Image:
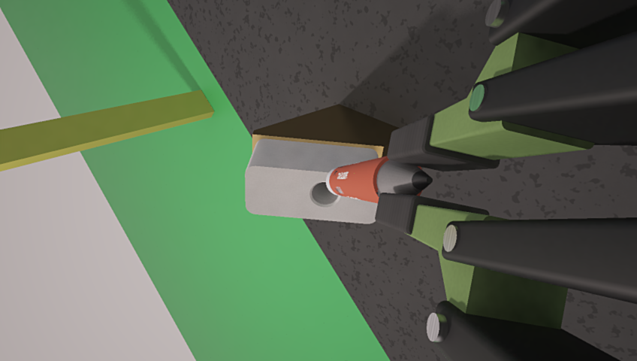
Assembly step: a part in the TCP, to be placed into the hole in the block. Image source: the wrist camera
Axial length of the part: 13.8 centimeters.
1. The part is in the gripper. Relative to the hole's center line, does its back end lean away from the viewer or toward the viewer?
toward

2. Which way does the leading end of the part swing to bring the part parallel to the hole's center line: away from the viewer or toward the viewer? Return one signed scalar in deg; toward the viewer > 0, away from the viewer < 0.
31.5

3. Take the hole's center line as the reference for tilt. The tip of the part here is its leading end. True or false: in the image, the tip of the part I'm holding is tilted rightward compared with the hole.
False

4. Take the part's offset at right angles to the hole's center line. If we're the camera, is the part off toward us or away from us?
toward us

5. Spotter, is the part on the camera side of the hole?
Yes

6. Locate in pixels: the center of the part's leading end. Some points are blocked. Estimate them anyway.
(339, 181)

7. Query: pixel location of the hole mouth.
(325, 194)

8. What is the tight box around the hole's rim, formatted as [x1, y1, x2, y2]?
[311, 182, 338, 205]

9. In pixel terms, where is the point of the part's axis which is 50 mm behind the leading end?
(357, 181)

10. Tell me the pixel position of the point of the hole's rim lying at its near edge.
(325, 182)

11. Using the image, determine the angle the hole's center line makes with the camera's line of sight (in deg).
33.4°

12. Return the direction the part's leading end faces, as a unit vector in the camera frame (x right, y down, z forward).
[-0.13, 0.00, 0.99]

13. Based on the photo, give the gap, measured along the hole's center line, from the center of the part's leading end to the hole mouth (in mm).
8.1 mm

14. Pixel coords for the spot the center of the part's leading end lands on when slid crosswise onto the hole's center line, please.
(325, 201)

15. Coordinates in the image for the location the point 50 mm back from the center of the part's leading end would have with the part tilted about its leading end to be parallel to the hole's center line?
(341, 231)

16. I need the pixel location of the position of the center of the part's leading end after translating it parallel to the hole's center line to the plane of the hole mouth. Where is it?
(339, 174)
